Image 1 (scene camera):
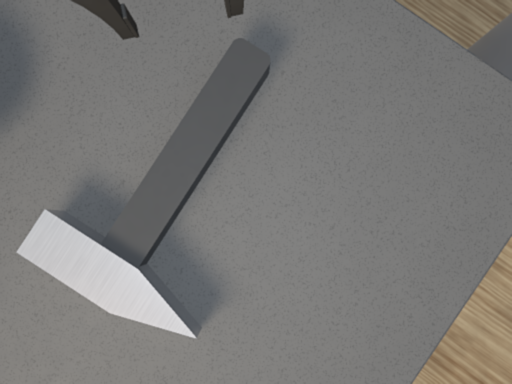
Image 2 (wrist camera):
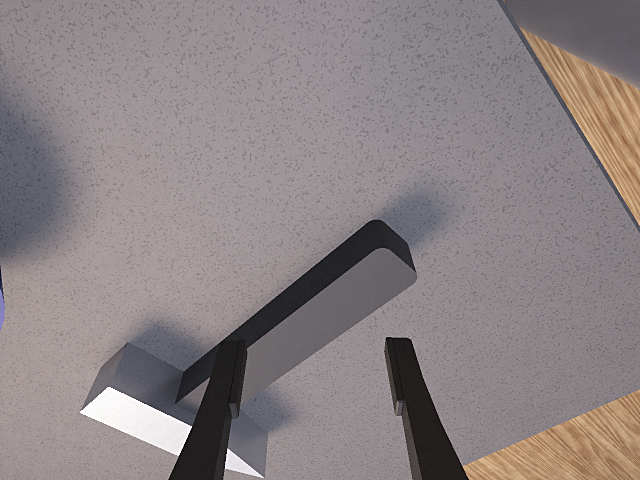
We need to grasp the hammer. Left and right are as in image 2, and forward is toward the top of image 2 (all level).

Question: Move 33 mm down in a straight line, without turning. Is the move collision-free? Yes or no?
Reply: Yes
